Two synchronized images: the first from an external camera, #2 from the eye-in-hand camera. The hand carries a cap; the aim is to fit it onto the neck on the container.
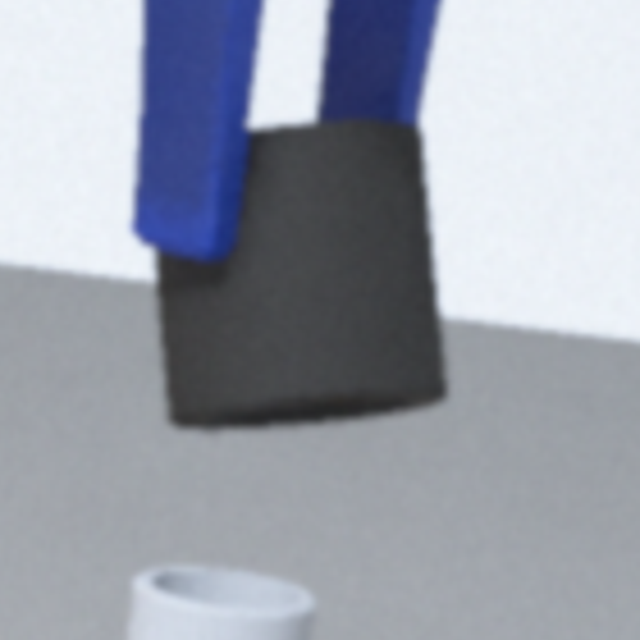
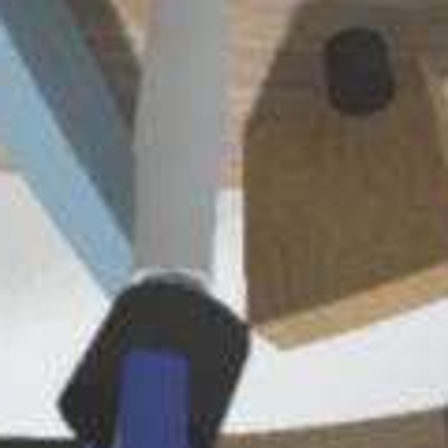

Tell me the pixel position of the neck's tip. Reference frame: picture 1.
x=225, y=589
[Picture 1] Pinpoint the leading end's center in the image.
x=308, y=413
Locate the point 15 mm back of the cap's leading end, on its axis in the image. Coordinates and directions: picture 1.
x=285, y=169
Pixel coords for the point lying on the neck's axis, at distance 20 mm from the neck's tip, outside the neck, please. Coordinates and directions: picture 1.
x=267, y=261
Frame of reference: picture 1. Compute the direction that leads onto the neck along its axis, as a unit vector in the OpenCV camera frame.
[-0.10, 0.97, 0.23]
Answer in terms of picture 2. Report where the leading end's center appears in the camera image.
x=182, y=328
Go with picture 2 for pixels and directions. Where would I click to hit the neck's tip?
x=172, y=287
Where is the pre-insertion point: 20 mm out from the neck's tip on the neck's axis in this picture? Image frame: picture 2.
x=165, y=422
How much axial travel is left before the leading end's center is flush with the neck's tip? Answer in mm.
10 mm
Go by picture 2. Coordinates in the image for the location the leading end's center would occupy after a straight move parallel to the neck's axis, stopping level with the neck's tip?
x=185, y=260
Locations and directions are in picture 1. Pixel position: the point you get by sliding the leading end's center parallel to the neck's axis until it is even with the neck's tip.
x=287, y=573
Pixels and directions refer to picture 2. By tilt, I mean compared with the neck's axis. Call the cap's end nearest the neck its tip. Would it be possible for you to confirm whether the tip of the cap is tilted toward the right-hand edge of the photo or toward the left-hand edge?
It is tilted toward the right-hand edge.
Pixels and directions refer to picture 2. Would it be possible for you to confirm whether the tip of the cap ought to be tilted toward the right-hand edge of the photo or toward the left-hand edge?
It ought to be tilted toward the left-hand edge.
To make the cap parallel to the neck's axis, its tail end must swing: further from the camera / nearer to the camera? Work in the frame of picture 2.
Further
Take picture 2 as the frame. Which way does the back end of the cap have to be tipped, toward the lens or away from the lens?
Away from the lens
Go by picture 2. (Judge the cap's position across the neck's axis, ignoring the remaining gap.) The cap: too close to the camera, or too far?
Too close
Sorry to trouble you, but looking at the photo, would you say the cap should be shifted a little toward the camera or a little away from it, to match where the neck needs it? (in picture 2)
away
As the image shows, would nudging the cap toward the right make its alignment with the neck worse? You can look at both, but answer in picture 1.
Yes
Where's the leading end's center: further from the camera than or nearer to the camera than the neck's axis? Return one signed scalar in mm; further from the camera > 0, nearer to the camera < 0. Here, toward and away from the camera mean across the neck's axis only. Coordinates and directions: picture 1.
7
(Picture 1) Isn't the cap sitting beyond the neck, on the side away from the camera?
Yes
